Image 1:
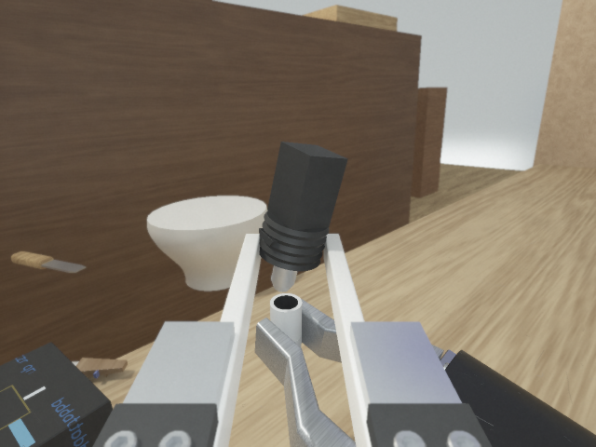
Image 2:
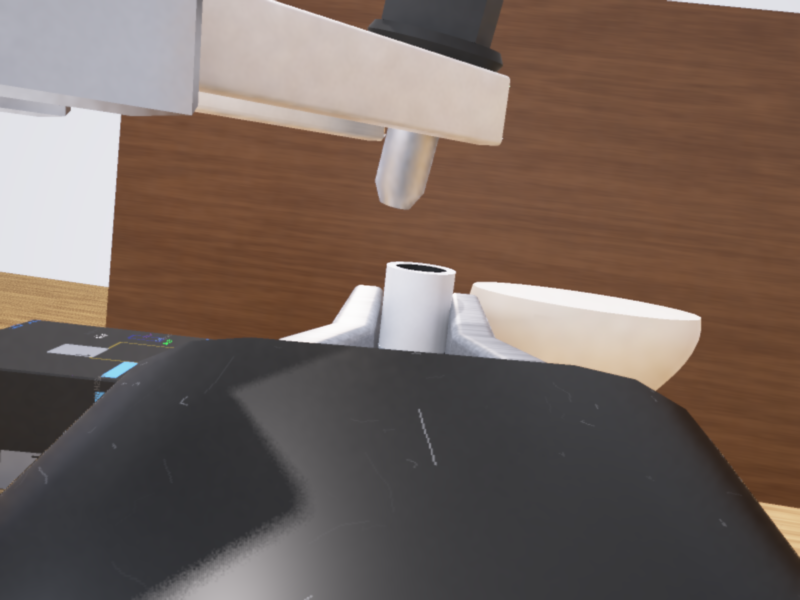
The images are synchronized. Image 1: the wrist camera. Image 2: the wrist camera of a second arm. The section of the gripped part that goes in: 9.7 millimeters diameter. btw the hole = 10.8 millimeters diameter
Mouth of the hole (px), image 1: x=285, y=302
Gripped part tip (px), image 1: x=281, y=287
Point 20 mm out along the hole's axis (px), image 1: x=285, y=261
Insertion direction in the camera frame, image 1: [0.00, 0.92, 0.39]
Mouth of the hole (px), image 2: x=421, y=268
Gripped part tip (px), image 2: x=394, y=204
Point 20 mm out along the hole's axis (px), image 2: x=433, y=168
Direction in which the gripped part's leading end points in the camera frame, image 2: [-0.25, 0.91, 0.34]
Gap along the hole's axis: 12.3 mm
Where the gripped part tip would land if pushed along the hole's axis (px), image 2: x=388, y=266
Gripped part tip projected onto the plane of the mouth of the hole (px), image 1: x=281, y=312
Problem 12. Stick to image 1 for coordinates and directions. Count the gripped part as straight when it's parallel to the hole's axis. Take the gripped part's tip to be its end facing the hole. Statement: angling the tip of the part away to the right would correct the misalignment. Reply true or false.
true
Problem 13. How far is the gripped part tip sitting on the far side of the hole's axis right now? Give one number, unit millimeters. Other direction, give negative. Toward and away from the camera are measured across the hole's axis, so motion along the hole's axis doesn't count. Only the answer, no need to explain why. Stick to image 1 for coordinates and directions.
-7.4
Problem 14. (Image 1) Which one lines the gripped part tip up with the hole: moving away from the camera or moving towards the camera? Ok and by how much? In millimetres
Away, 7.4 mm
